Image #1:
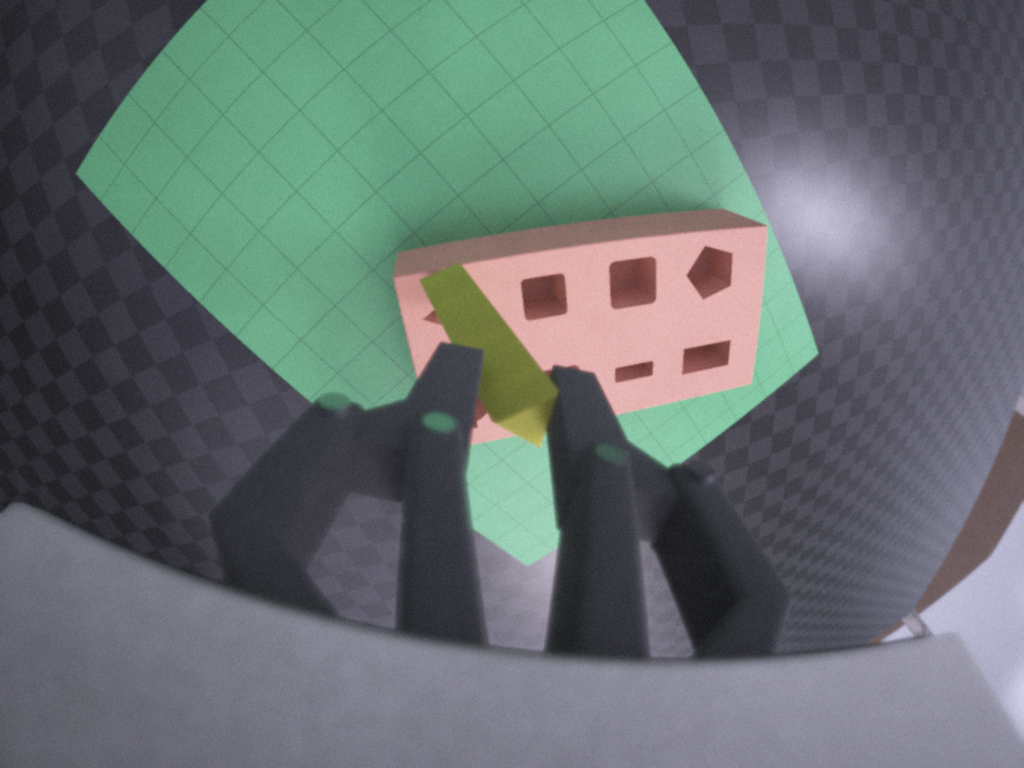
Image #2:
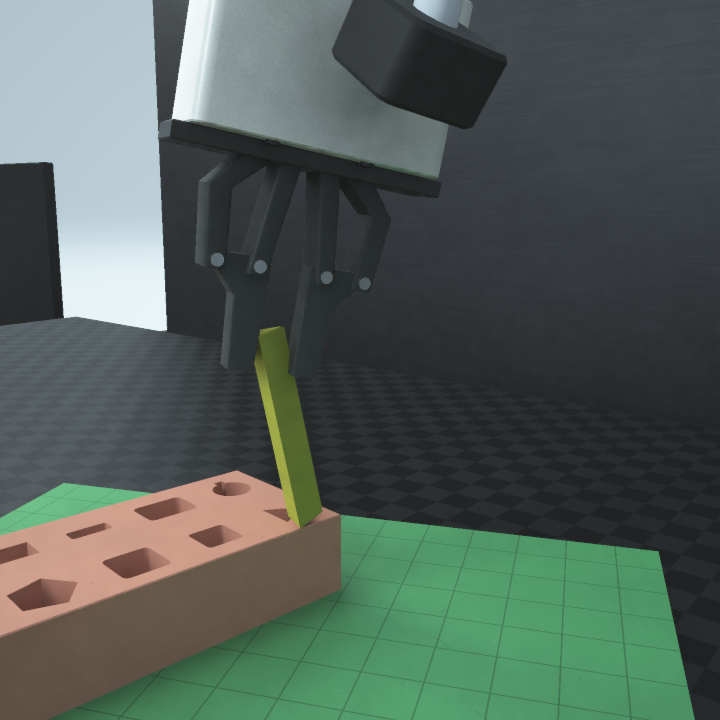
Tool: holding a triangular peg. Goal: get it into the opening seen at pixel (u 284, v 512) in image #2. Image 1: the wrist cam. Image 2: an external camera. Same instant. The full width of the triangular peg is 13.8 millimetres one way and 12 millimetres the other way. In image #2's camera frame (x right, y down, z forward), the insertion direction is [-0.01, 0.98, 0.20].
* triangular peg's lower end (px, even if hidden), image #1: (443, 281)
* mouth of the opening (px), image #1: (449, 314)
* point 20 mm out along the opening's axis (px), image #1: (453, 339)
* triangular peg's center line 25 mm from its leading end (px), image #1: (463, 313)
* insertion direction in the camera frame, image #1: [-0.17, -0.49, 0.85]
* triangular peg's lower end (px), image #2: (303, 519)
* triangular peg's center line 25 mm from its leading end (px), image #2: (290, 459)
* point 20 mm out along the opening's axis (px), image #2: (283, 464)
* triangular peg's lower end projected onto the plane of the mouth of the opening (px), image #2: (303, 521)
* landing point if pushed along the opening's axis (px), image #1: (443, 280)
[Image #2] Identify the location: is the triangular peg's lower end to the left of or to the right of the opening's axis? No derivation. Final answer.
right
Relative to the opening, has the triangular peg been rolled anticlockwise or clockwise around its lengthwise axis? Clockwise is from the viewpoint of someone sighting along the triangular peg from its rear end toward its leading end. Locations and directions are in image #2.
clockwise
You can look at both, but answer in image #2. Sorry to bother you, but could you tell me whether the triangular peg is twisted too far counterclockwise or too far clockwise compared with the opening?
Clockwise
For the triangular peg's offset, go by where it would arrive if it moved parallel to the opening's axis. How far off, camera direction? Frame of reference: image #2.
9.2 mm too close to the camera.
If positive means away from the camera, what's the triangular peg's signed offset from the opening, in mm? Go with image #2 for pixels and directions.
-9.2 mm
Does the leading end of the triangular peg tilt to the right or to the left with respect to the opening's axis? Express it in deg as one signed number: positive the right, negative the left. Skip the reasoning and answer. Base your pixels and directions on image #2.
11
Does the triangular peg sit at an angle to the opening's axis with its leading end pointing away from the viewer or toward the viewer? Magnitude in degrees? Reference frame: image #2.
2 degrees away
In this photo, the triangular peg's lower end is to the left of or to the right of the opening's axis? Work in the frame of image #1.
left
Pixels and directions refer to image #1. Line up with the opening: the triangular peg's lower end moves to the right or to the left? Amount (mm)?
0.6 mm right
